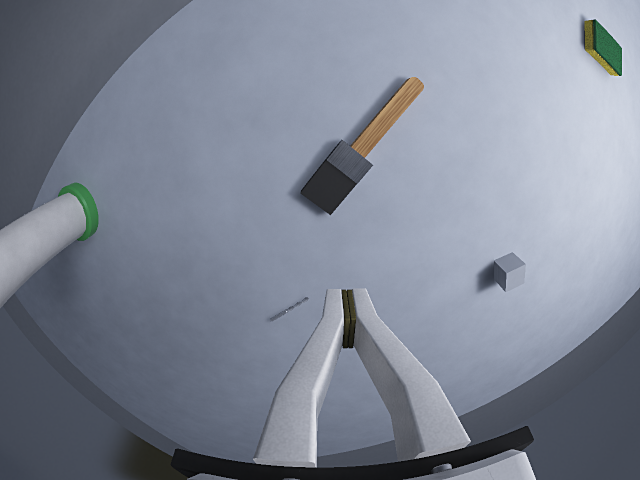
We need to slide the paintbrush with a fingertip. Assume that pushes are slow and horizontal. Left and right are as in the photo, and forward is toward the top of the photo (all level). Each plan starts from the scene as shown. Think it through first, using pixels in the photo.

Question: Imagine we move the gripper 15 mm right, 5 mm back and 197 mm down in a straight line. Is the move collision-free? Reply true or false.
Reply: Path of the gripper's tip: (345, 304) to (344, 192)
Height above the table: 193 mm to -4 mm
After 182 mm, a finger hits the paintbrush at (343, 199).
Answer: false

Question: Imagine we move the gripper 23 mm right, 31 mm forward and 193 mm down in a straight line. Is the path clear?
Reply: Path of the gripper's tip: (345, 304) to (352, 161)
Height above the table: 193 mm to 0 mm
After 184 mm, a finger hits the paintbrush at (354, 157).
Answer: No

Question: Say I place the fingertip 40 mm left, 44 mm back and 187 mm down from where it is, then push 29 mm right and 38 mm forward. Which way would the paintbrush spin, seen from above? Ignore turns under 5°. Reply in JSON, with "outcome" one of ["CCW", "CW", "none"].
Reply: Center of mass: (357, 151)
Path: (295, 228) to (321, 195)
The line of the push goes through the center of mass.
That leaves almost no lever to turn it.
Answer: {"outcome": "none"}
